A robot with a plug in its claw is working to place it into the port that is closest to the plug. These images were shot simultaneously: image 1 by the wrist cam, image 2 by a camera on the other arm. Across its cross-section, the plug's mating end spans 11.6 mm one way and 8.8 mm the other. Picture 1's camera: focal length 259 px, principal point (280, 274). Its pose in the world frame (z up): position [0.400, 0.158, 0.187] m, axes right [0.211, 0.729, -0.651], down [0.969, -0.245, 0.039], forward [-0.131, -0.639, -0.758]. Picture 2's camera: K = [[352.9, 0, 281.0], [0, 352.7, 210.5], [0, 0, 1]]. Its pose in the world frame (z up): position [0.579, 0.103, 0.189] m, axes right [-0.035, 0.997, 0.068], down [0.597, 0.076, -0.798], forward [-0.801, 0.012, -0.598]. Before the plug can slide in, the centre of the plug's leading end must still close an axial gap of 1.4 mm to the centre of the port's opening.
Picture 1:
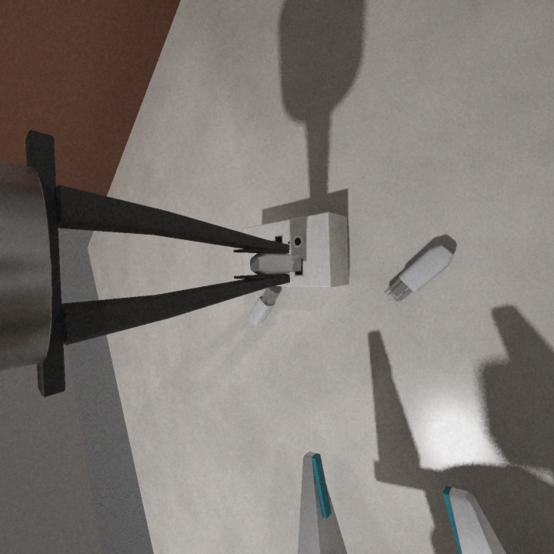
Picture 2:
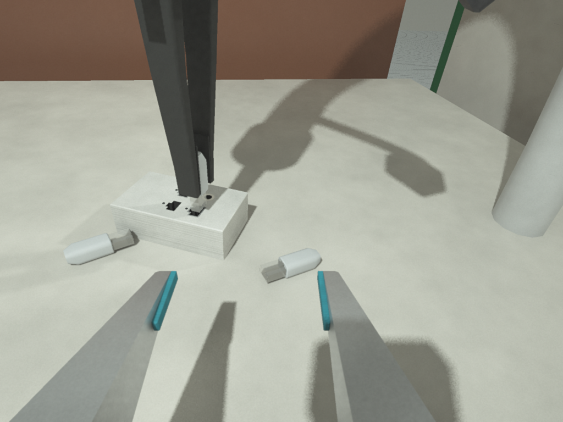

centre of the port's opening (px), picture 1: (298, 267)
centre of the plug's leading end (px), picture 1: (297, 263)
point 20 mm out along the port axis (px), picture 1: (281, 267)
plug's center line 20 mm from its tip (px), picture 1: (280, 263)
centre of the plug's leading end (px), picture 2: (199, 207)
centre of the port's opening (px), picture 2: (196, 211)
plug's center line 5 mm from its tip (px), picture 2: (198, 201)
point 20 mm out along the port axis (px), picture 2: (194, 188)
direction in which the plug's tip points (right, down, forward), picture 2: [-0.06, 0.79, 0.61]
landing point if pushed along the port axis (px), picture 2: (199, 208)
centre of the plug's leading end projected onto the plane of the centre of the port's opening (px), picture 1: (298, 263)

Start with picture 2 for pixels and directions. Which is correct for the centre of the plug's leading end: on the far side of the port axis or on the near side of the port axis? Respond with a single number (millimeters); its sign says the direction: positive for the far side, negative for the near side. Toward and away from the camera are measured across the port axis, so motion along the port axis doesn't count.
2.6

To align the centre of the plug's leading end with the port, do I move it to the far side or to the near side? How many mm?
2.6 mm to the near side
